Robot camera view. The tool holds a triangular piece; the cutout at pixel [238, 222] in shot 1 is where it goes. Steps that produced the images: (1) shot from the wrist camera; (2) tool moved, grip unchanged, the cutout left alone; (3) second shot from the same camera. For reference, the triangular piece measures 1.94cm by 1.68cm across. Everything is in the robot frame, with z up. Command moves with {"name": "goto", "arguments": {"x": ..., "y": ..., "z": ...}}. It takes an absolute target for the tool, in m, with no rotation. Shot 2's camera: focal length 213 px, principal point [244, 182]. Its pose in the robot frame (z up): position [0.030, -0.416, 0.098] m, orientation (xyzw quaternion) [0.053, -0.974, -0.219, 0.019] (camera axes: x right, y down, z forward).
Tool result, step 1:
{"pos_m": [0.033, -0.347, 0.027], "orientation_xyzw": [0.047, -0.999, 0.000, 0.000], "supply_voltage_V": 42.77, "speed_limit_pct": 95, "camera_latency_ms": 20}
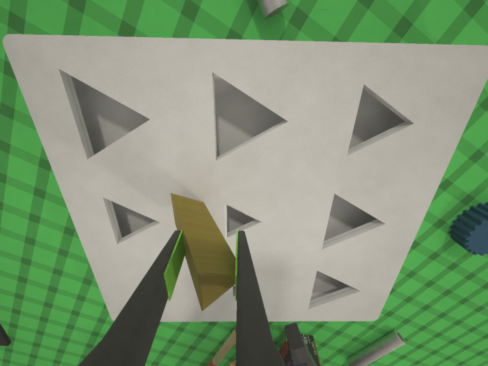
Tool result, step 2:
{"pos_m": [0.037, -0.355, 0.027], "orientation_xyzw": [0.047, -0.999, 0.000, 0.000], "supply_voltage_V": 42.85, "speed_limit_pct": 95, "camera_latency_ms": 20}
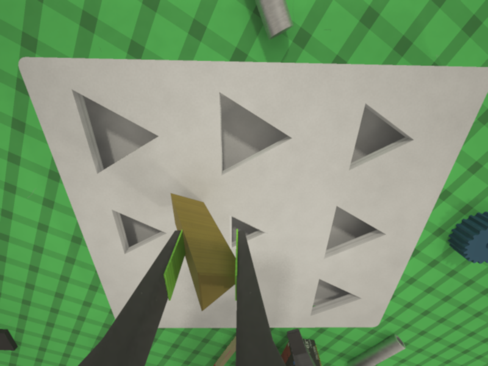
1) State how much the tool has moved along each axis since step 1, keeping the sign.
[0.004, -0.008, 0.000]
